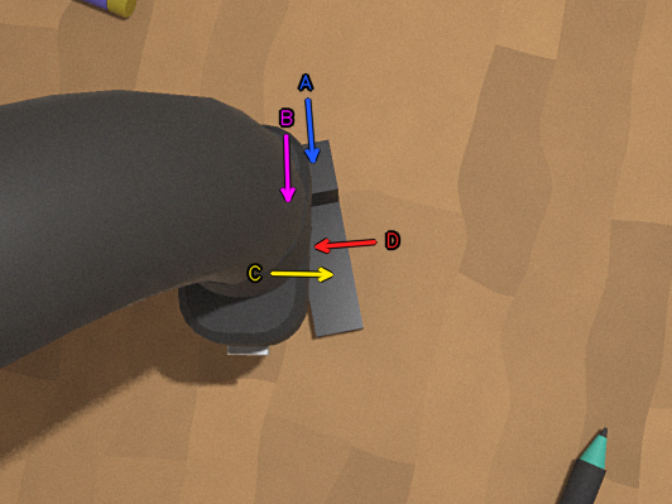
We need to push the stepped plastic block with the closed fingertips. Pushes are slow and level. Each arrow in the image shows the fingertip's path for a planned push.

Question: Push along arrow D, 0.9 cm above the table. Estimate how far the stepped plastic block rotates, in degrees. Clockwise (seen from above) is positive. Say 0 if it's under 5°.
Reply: 26
